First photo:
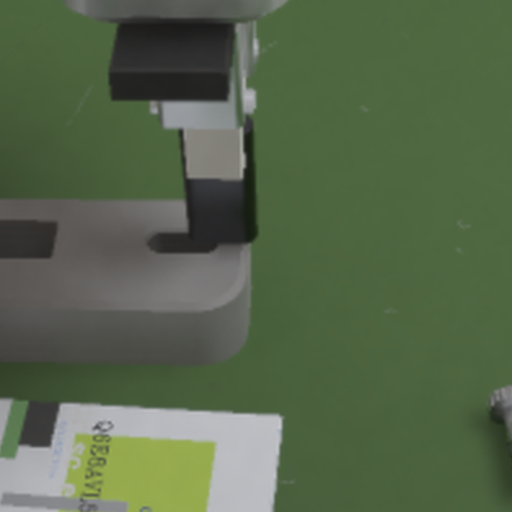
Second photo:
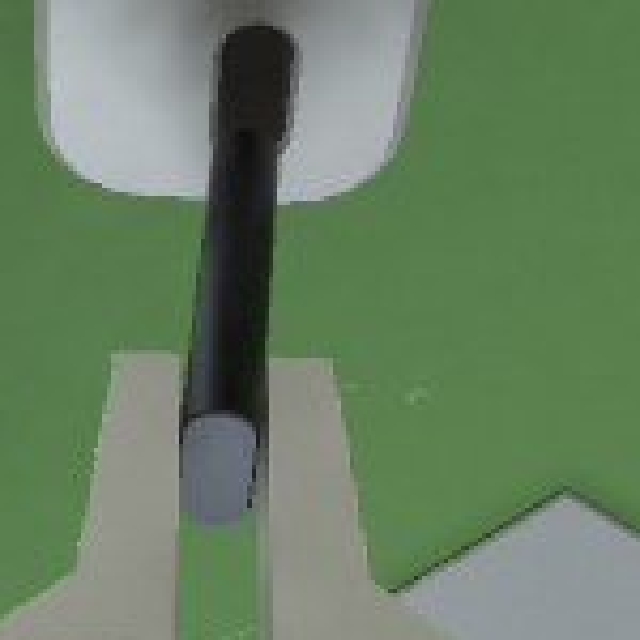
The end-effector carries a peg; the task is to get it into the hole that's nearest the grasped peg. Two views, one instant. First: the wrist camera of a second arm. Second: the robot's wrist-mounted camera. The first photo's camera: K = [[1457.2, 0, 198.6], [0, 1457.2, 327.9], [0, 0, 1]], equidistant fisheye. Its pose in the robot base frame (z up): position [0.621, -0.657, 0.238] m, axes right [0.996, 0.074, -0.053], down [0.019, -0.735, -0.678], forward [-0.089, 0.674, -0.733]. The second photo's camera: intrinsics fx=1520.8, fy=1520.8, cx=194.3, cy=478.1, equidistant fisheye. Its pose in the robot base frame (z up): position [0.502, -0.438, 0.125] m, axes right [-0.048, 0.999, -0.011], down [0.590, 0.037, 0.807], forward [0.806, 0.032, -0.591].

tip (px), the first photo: [223, 234]
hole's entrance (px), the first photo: [182, 240]
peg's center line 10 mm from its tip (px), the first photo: [221, 202]
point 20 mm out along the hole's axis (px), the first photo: [176, 171]
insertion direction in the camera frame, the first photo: [0.05, 0.68, 0.73]
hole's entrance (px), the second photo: [253, 96]
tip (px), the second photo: [242, 188]
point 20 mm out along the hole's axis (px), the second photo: [257, 252]
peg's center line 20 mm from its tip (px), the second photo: [227, 348]
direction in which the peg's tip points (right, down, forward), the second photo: [0.08, -0.80, 0.59]
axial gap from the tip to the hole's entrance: 2.6 mm
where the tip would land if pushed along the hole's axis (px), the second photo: [242, 169]
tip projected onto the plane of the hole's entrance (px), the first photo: [223, 242]
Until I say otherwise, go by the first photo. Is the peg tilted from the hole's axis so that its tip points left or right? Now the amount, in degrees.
0.5 degrees right
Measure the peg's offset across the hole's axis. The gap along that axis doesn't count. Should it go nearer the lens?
No
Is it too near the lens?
Yes
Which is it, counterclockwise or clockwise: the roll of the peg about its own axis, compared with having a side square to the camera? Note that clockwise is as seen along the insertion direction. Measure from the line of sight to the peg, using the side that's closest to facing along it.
clockwise
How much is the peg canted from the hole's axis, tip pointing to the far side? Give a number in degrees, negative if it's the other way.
4.1
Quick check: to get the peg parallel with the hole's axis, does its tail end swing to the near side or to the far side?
far side
